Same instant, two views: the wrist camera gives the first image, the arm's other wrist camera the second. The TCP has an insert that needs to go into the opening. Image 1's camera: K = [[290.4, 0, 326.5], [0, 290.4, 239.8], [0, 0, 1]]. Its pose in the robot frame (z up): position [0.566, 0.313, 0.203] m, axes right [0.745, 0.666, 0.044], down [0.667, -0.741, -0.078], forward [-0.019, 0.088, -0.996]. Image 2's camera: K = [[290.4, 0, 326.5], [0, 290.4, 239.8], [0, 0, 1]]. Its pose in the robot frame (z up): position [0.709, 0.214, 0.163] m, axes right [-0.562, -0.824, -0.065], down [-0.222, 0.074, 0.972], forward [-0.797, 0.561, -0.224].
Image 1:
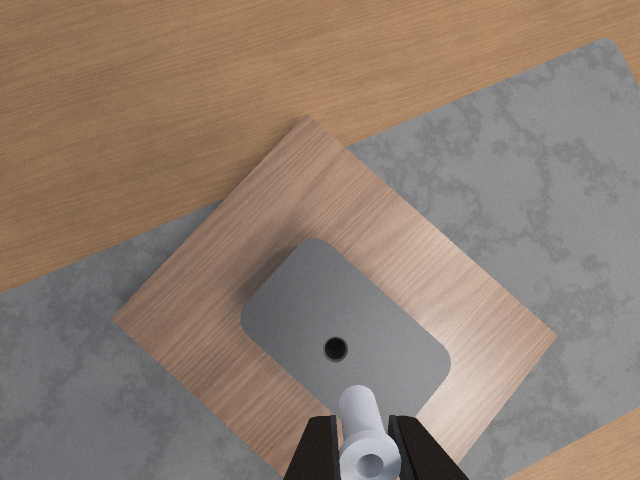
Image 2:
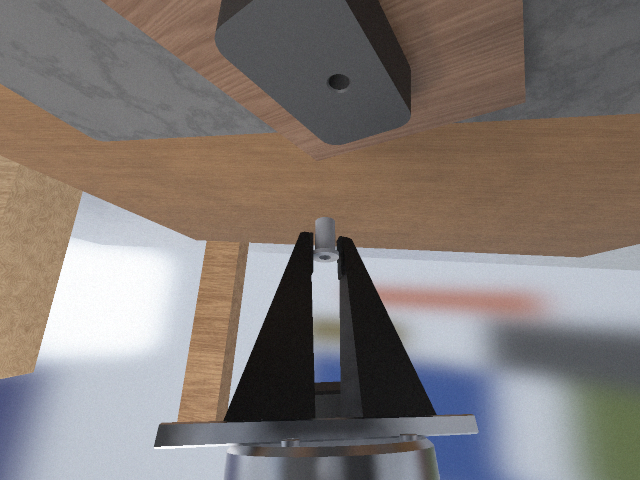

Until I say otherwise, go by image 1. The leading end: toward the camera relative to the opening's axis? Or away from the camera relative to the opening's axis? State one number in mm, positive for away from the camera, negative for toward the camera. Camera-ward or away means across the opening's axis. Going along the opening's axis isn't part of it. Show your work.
Image 1: leading end at (357, 401), opening at (335, 349)
Image 2: leading end at (325, 221), opening at (338, 83)
Let g be the gap along the axis, d the offset away from image 1's camera, and s the offset to the right in image 1
s ≈ 2.5 mm
In image 1 it looks 14.0 mm out along the axis: 0.29 g + 0.96 d - 0.03 s = 14.0
In image 2 it looks 59.5 mm out along the axis: 0.75 g - 0.66 d + 0.03 s = 59.5
Solving: g = 72.8 mm, d = -7.3 mm
Answer: -7.3
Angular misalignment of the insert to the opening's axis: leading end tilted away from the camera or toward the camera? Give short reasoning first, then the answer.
If it were straight, the insert would be seen about 26° from end-on
It's seen about 38° from end-on
Its rear end leans 38 - 26 = 12° away from the camera, so its leading end points toward the camera
Answer: Toward
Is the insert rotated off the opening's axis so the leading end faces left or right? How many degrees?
Right, 4 deg
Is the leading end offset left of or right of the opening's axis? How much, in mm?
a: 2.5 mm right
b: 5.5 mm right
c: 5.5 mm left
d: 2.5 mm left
a
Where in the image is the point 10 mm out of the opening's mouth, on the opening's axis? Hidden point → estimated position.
(337, 355)
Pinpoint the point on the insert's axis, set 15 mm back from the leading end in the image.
(366, 450)
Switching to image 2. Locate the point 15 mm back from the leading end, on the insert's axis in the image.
(325, 250)
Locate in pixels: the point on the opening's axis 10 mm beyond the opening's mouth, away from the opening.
(337, 100)
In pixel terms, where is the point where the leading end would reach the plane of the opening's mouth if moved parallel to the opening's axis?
(334, 93)
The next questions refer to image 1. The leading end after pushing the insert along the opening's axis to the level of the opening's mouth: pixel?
(336, 334)
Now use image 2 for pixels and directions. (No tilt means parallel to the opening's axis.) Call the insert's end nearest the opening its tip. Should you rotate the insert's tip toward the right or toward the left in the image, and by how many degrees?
Toward the right, 3°
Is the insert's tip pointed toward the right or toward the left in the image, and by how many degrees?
Toward the left, 3°
